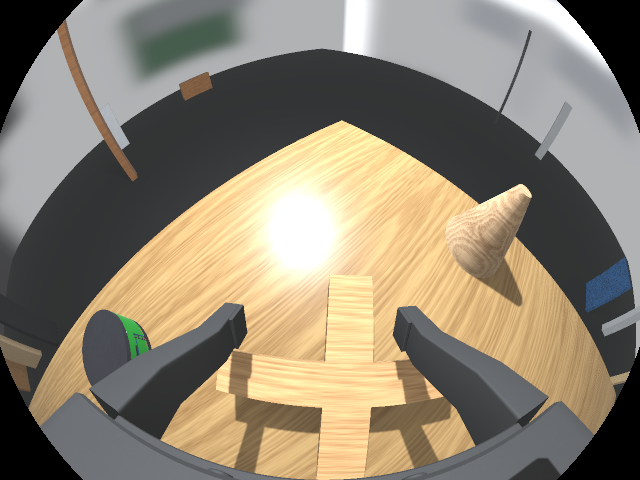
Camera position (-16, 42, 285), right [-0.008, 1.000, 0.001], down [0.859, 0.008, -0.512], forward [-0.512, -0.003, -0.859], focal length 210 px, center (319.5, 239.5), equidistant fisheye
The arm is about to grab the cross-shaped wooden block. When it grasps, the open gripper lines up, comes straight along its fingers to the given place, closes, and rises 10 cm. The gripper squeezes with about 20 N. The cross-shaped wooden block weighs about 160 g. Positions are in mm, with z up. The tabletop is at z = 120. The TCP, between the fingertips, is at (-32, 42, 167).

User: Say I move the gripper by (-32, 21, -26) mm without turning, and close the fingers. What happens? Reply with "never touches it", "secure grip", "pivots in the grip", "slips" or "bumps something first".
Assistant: secure grip

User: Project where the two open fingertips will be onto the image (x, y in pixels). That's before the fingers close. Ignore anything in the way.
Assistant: (289, 283) and (404, 282)

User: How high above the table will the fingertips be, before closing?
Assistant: 21 mm

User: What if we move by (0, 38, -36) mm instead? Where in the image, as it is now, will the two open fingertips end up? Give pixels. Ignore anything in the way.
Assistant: (312, 329) and (423, 324)

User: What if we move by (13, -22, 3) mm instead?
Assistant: (207, 335) and (359, 346)

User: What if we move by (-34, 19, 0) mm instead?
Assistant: (282, 266) and (415, 266)

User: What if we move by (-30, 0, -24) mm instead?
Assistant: (261, 284) and (380, 286)

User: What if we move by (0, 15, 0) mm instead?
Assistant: (269, 321) and (417, 319)

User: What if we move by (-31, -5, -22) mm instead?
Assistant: (254, 281) and (373, 284)

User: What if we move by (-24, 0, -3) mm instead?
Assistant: (251, 282) and (389, 284)

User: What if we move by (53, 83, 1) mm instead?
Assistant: (393, 410) and (504, 376)
